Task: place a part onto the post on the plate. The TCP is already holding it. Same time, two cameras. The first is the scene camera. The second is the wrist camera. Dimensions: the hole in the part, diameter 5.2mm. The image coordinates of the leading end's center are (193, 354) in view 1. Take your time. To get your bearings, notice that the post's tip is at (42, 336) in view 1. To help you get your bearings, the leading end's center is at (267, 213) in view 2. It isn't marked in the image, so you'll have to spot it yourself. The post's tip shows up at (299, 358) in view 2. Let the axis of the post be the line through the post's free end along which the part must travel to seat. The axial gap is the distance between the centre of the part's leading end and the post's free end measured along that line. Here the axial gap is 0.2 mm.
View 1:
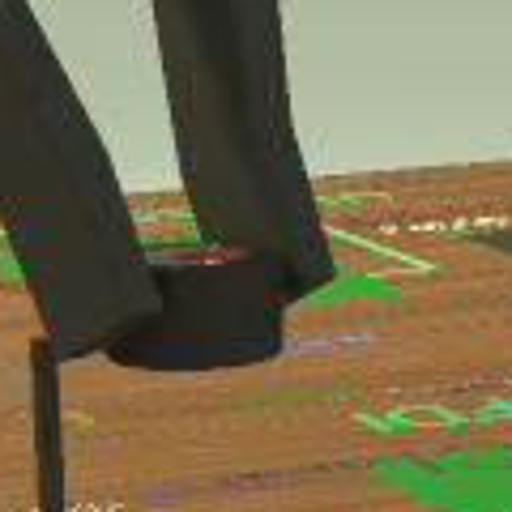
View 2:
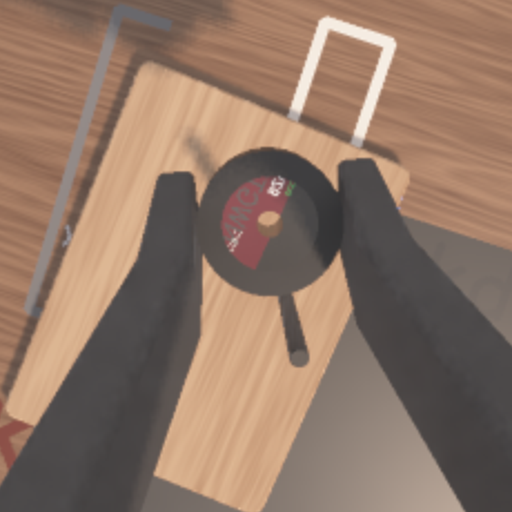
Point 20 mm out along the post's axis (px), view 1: (36, 217)
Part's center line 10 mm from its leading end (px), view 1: (191, 292)
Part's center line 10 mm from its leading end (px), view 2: (269, 220)
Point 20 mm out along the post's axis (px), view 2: (306, 390)
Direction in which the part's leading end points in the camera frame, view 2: [0.03, -0.12, 0.99]
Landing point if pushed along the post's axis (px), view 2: (267, 213)
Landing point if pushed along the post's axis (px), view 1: (193, 355)
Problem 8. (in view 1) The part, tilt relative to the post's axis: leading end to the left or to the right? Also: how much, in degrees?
0 deg
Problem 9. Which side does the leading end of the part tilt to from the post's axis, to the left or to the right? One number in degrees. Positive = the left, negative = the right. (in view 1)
0
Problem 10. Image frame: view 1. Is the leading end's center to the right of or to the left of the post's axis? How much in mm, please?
25 mm right
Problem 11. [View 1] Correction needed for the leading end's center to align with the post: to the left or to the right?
Left
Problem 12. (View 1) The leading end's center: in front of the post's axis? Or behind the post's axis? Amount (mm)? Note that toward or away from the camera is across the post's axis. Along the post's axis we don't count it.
23 mm in front
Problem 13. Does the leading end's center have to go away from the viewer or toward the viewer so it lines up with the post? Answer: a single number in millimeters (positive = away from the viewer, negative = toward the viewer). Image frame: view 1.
23
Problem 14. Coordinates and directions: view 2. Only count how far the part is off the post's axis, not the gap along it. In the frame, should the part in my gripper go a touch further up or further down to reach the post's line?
down
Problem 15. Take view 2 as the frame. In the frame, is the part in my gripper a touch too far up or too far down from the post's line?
up
